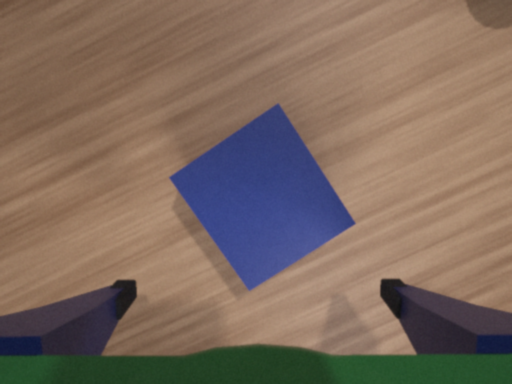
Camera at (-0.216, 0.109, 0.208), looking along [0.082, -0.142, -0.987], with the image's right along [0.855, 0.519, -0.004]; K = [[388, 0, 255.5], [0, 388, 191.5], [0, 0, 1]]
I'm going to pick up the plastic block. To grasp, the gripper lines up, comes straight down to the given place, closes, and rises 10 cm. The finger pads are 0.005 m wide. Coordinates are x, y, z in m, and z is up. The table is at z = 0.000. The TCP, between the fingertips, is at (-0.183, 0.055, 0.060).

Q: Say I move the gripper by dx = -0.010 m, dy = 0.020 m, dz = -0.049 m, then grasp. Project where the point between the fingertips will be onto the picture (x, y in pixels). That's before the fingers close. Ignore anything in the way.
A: (261, 209)

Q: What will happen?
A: It's held firmly, and lifts cleanly.
